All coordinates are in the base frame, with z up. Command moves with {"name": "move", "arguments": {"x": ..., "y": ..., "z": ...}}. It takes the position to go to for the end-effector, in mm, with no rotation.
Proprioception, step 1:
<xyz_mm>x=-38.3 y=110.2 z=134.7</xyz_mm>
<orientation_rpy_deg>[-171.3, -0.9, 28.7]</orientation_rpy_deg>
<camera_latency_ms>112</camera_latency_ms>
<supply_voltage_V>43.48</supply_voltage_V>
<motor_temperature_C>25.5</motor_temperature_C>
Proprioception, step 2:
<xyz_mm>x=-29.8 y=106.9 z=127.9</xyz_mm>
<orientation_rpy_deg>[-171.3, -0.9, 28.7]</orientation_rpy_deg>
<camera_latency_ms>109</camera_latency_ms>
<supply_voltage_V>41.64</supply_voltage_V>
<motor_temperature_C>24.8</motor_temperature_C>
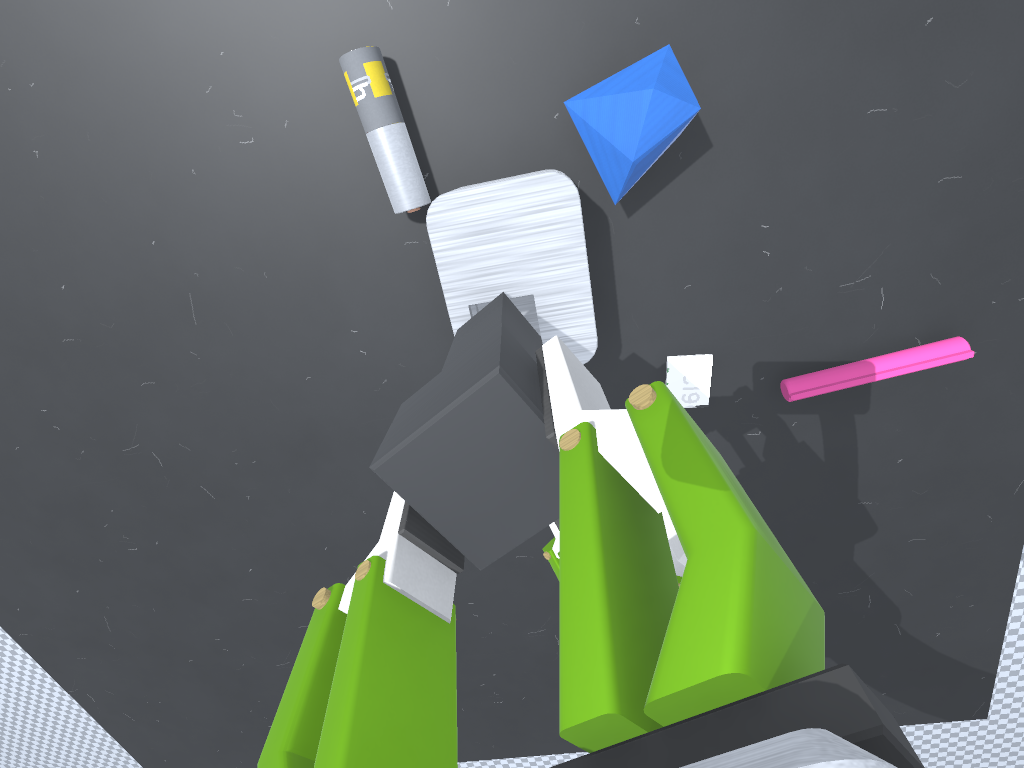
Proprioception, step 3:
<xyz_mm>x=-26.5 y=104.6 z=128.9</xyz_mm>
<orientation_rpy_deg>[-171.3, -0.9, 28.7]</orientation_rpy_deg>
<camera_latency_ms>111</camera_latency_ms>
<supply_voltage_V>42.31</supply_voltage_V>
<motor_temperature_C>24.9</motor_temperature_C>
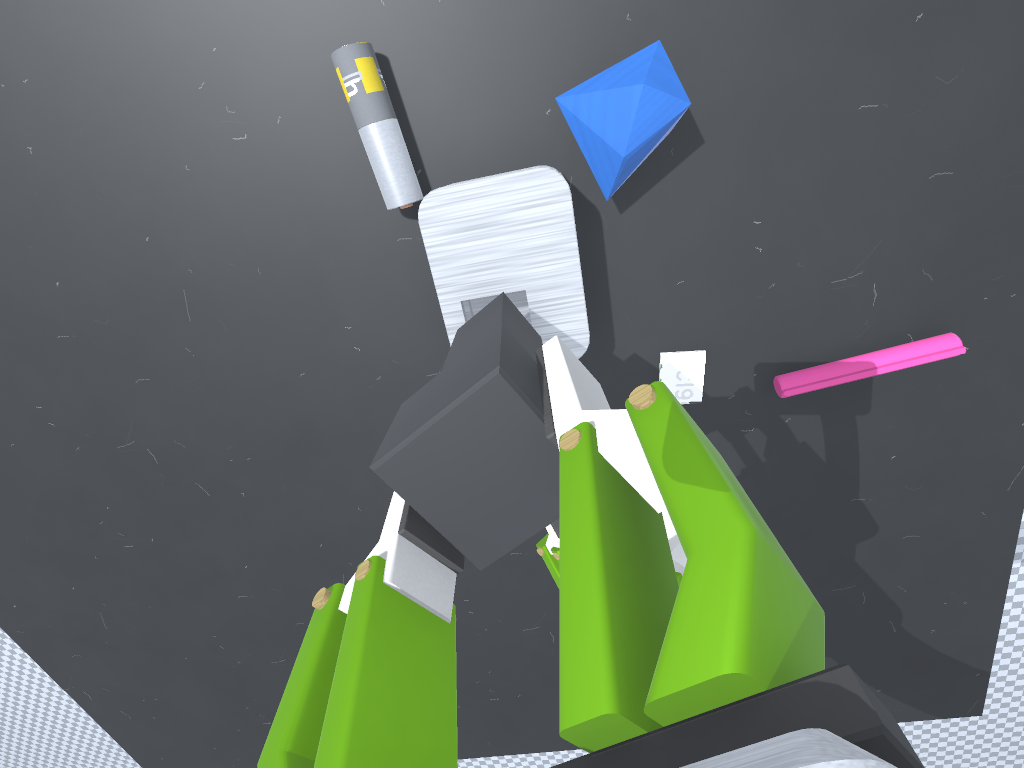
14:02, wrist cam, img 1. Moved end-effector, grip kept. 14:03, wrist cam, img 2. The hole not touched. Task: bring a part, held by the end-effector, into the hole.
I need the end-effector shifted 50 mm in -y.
{"name": "move", "arguments": {"x": -26.5, "y": 54.6, "z": 128.9}}
